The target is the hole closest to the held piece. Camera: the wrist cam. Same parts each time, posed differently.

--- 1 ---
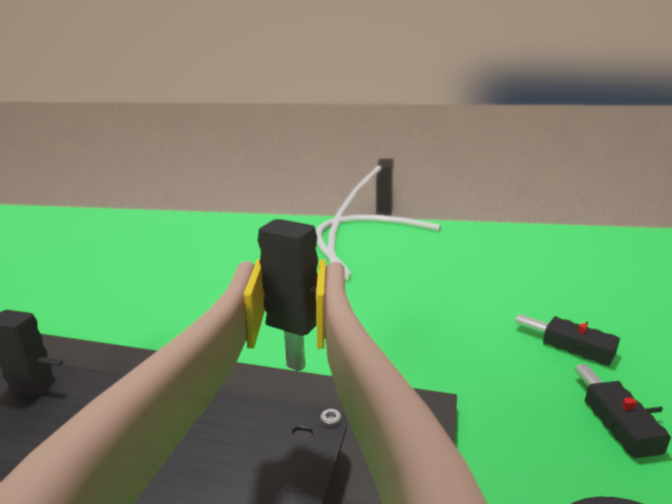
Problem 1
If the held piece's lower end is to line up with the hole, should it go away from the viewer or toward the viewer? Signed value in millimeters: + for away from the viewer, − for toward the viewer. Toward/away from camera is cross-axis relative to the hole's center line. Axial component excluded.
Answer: 1

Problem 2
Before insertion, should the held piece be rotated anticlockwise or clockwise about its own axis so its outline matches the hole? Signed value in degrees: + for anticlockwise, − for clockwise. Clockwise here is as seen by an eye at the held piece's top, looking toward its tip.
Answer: 14

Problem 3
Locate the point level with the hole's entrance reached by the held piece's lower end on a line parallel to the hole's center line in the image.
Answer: (300, 435)

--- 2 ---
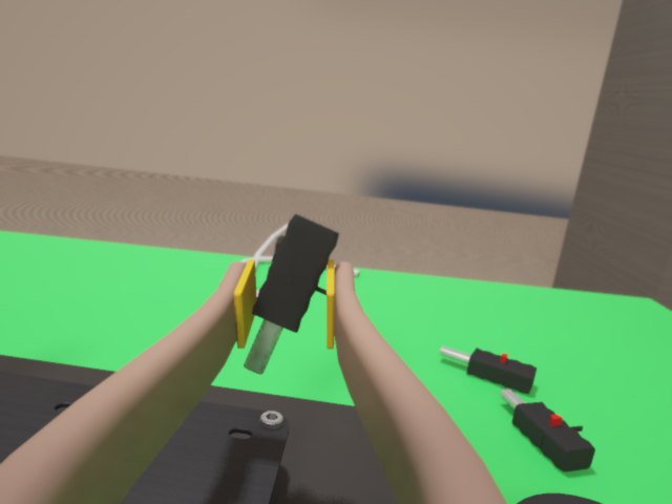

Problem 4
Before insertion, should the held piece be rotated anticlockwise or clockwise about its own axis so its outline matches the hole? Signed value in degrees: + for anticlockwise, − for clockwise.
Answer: 0

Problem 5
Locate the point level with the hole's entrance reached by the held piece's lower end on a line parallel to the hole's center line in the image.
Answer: (247, 433)

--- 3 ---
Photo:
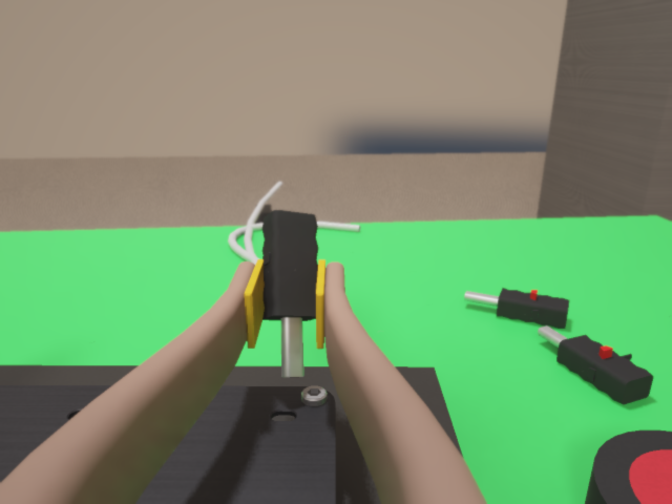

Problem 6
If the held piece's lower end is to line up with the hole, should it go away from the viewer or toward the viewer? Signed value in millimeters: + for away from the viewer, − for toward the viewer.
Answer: -6

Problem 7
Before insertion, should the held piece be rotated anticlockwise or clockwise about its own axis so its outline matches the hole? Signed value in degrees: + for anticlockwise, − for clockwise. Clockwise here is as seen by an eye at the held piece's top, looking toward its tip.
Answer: -28

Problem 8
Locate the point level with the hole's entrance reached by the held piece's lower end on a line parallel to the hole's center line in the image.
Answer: (293, 400)

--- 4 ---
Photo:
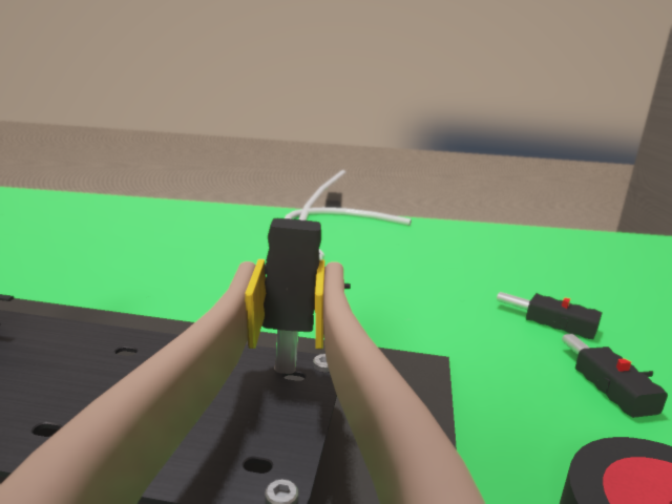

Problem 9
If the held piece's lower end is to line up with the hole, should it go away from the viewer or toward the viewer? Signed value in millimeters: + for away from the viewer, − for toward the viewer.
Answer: -2

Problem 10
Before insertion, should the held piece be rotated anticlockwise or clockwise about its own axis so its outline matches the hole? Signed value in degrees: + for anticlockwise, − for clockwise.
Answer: -9

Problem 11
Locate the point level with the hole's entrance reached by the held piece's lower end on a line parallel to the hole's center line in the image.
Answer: (285, 370)

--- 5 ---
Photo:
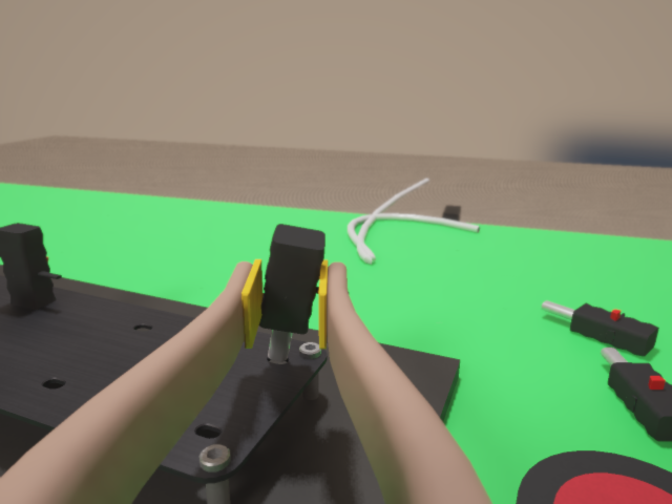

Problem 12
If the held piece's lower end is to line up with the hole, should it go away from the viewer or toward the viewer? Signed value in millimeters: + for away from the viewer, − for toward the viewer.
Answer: 0

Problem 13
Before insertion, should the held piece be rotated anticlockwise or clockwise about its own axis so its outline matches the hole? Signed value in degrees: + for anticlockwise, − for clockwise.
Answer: -23

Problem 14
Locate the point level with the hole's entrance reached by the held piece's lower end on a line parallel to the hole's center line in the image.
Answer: (277, 359)

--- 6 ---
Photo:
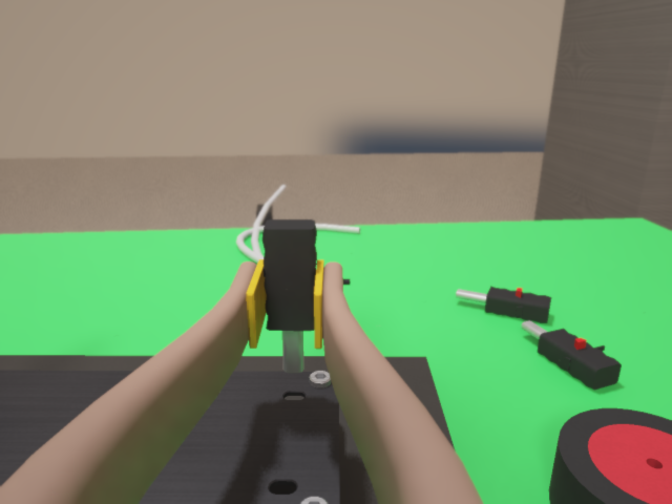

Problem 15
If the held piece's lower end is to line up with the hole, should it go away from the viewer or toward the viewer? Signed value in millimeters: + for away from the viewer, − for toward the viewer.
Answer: 0

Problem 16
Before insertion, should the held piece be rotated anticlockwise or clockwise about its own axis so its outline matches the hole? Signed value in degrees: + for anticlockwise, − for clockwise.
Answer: 0

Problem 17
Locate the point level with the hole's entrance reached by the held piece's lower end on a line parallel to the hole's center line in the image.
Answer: (294, 395)

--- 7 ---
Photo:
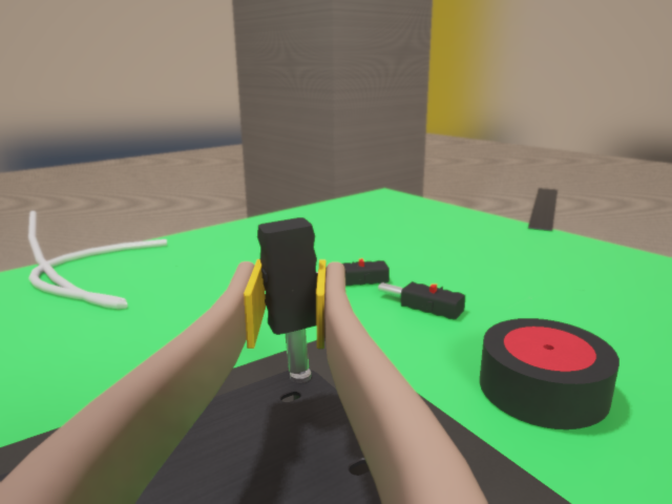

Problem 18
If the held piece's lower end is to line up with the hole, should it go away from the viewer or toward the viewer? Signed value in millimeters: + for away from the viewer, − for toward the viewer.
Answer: 2

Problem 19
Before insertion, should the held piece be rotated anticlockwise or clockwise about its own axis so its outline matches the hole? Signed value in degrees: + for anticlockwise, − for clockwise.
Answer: 13

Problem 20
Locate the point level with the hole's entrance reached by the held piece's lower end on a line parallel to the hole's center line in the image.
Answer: (300, 400)

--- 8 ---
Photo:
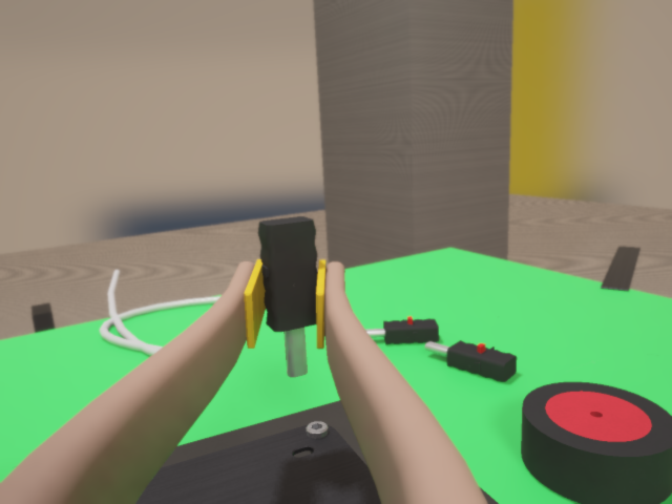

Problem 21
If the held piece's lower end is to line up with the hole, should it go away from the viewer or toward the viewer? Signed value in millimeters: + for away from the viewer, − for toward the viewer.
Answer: 0

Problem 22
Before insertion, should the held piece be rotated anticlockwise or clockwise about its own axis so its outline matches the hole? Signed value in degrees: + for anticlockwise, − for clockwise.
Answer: 0

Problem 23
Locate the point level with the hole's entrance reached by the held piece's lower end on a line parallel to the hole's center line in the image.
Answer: (303, 451)
